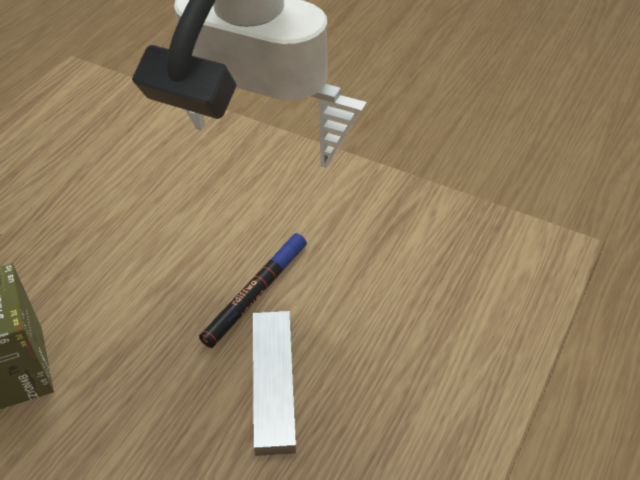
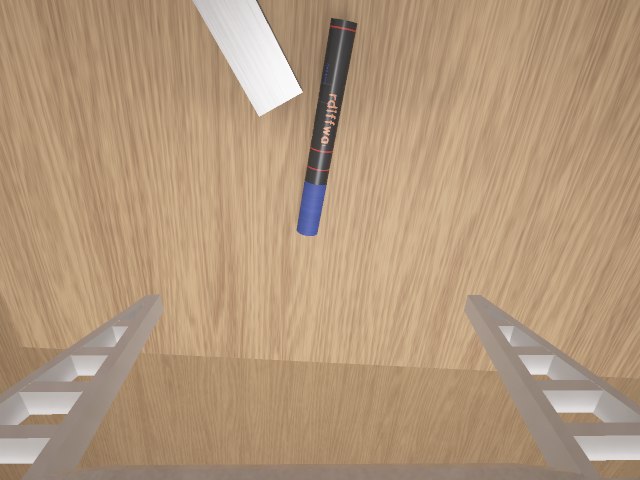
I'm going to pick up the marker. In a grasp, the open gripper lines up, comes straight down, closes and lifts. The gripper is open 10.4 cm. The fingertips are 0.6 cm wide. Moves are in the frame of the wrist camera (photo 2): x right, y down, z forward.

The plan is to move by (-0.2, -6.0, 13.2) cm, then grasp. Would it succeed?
No

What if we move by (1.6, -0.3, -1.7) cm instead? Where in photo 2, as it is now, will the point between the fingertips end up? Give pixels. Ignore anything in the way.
(369, 302)

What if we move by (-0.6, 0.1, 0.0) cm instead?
(298, 306)

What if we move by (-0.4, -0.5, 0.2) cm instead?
(301, 287)

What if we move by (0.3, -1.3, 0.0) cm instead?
(322, 264)

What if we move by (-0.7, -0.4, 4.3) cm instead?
(301, 278)

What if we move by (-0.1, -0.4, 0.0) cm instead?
(311, 290)

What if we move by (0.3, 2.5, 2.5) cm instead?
(321, 352)

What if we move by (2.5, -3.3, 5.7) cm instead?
(367, 217)
